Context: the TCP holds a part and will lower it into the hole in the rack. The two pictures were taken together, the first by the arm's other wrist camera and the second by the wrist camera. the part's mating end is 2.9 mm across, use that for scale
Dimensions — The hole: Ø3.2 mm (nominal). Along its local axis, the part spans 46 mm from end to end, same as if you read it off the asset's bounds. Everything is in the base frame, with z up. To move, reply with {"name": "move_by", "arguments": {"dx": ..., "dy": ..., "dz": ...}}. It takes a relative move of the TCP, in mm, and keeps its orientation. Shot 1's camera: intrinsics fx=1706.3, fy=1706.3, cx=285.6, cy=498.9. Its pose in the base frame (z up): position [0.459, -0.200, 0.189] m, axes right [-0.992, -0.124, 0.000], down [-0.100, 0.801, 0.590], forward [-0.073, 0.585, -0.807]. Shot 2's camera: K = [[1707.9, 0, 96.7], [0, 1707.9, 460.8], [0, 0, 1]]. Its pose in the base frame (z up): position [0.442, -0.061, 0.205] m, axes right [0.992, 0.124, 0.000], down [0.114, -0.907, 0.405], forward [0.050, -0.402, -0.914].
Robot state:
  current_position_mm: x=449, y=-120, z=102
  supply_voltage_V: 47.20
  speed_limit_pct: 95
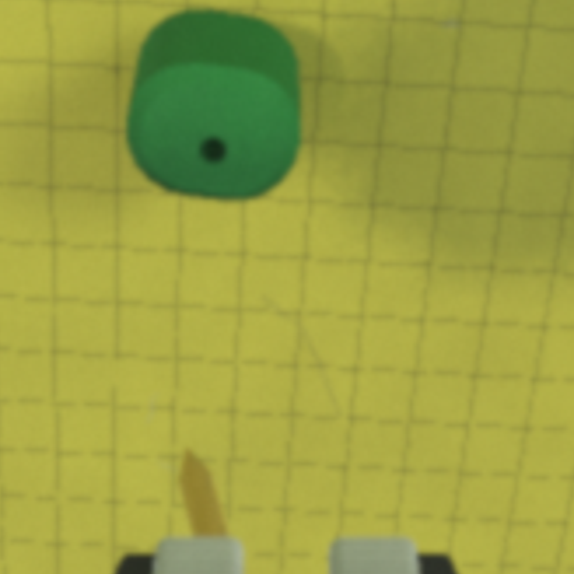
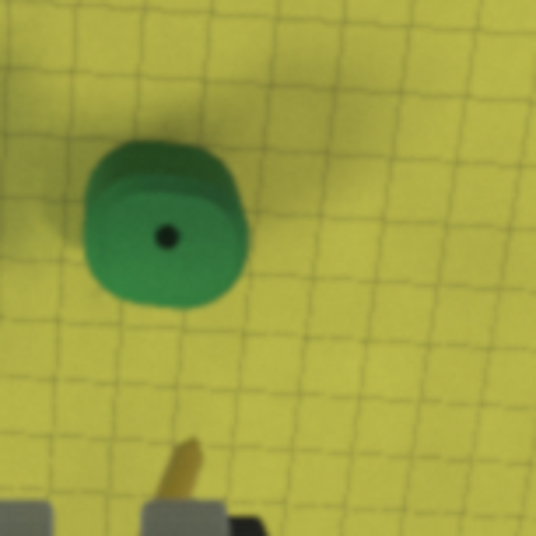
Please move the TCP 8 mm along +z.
{"name": "move_by", "arguments": {"dx": 0, "dy": 0, "dz": 8}}
